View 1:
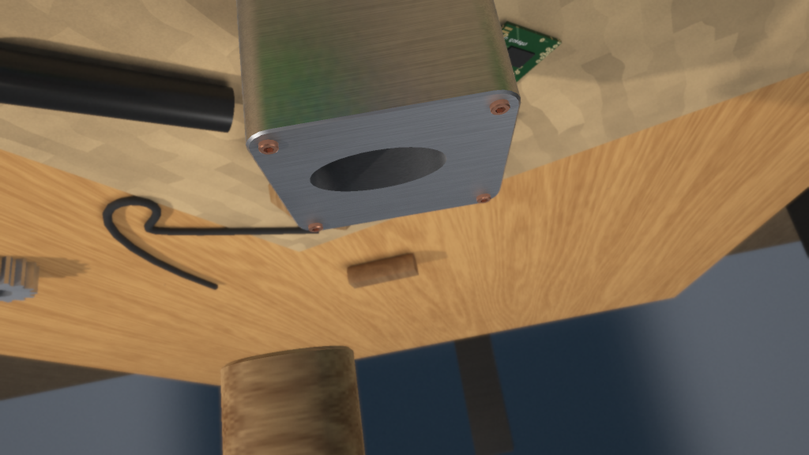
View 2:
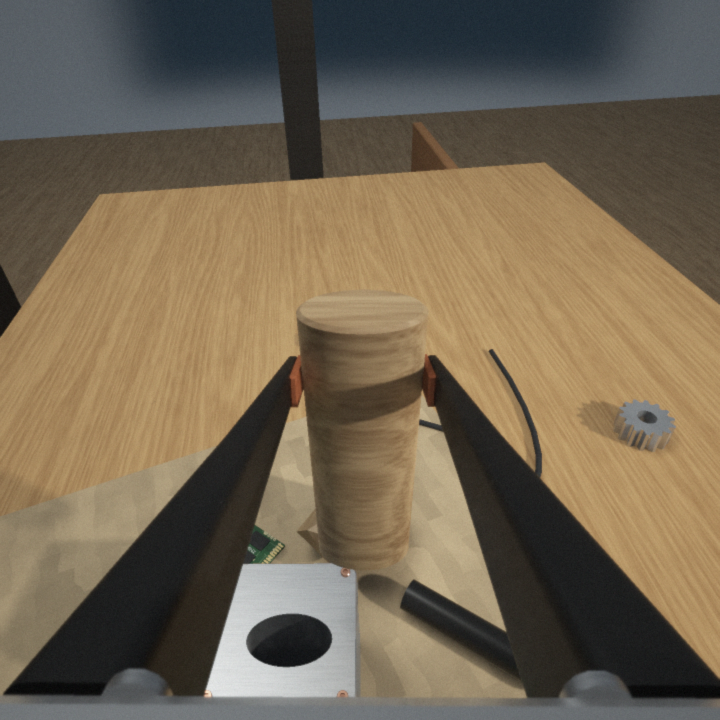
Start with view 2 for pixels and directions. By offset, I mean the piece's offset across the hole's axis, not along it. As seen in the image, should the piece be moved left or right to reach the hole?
Left
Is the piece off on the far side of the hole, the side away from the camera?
Yes
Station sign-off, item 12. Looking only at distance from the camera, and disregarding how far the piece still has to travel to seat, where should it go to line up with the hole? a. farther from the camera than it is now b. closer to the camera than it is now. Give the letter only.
b
